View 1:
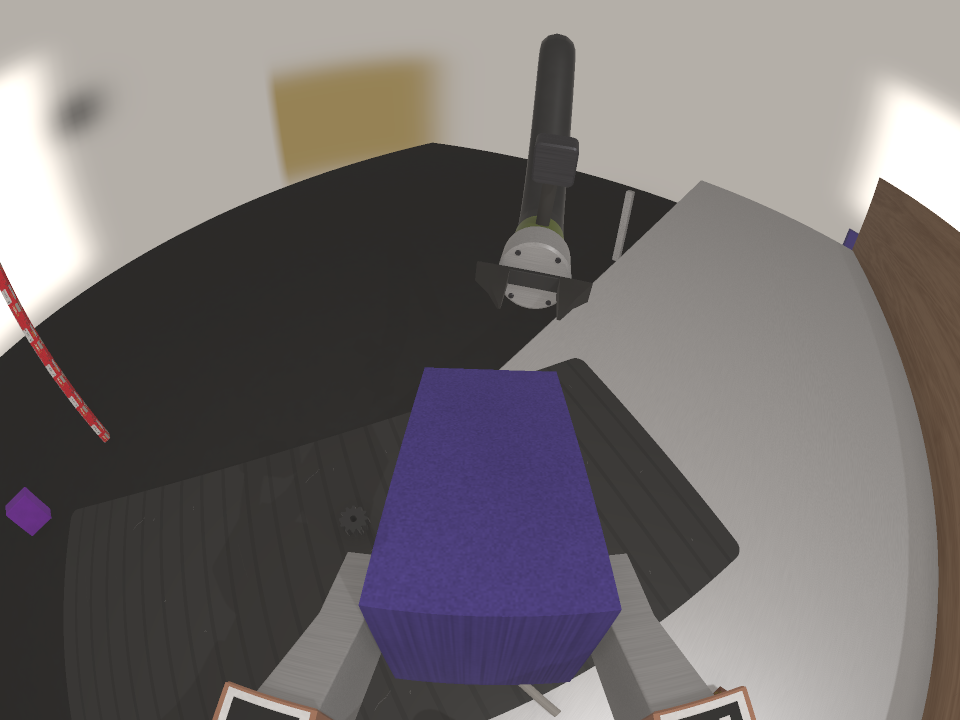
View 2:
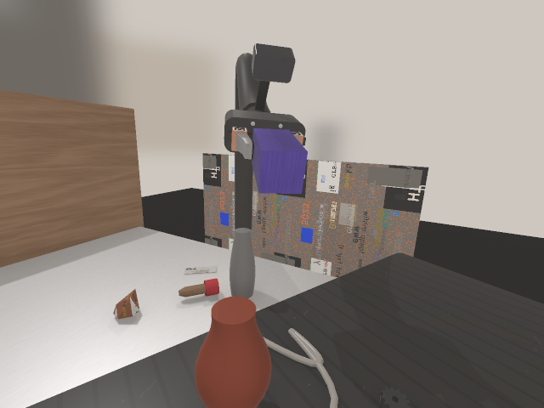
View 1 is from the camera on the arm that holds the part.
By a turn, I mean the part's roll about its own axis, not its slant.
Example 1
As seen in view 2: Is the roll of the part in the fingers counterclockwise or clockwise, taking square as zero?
counterclockwise
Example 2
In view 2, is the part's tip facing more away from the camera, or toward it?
toward
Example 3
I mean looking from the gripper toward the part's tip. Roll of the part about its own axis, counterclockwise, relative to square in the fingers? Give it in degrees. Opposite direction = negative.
-2.0
